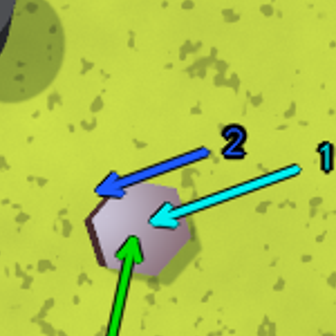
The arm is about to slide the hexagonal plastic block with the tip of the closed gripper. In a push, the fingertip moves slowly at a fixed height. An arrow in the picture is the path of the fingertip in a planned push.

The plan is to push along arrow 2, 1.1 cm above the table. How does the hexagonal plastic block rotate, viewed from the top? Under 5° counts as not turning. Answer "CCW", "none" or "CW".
CCW
